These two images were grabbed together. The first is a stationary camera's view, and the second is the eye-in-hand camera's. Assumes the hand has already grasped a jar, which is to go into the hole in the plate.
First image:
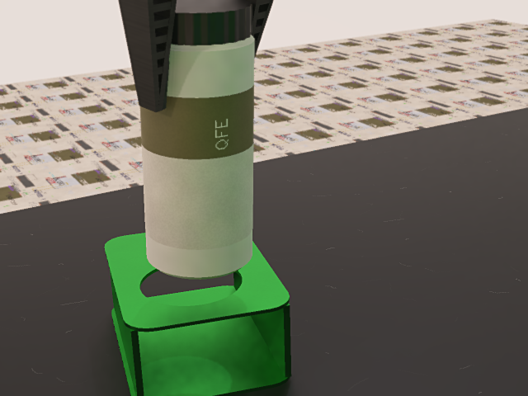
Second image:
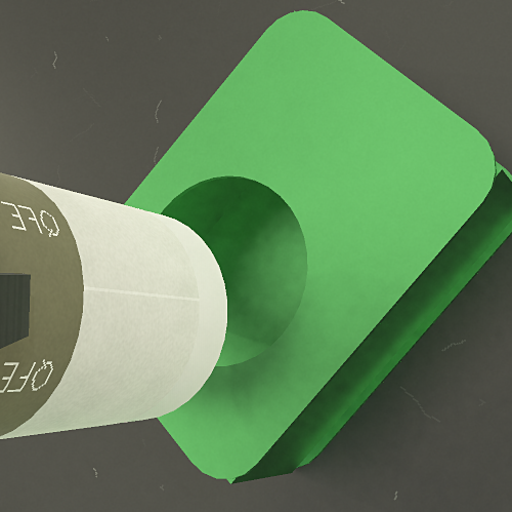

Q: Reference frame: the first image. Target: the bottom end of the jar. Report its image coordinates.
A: (199, 256)

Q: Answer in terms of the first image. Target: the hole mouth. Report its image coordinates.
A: (191, 281)

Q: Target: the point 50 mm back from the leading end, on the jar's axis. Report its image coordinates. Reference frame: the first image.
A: (198, 149)

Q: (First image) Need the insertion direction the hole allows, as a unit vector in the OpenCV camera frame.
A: [0.03, 0.93, 0.35]

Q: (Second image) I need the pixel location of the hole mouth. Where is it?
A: (219, 268)

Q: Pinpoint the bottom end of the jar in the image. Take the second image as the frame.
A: (142, 314)

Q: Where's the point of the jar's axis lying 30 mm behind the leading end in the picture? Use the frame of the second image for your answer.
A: (61, 308)

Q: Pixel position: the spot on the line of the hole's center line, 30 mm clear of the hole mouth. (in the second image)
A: (156, 249)

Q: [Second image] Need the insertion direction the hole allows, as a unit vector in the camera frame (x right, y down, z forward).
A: [0.44, 0.27, 0.86]

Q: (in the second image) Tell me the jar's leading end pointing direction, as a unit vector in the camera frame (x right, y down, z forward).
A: [0.44, 0.21, 0.87]

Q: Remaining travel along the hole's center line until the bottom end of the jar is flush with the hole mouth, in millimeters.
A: 19.4 mm

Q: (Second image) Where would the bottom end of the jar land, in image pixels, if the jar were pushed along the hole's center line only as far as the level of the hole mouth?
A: (184, 321)

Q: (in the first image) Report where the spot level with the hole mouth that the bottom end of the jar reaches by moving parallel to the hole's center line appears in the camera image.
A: (202, 296)

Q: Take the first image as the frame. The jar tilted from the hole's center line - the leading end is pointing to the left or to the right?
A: Left

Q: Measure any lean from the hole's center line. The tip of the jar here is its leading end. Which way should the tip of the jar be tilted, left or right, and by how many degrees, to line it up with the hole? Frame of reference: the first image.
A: Right, 2 degrees

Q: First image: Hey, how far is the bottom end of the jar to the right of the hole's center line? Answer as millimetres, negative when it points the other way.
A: 4.6

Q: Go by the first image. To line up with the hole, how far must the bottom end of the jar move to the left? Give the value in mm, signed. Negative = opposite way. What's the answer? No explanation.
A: 4.6

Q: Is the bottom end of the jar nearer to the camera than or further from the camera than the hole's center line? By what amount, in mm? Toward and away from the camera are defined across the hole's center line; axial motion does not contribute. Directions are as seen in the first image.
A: Nearer, 15.3 mm

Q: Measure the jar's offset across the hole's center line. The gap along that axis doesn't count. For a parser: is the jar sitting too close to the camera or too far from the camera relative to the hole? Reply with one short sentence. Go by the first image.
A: It is too close to the camera.

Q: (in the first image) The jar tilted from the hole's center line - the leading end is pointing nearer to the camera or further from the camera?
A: Further

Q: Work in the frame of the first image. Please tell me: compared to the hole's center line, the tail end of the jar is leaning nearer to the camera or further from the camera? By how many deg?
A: Nearer, 2°

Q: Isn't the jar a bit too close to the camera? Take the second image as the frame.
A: No

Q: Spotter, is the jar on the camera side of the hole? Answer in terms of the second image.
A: No
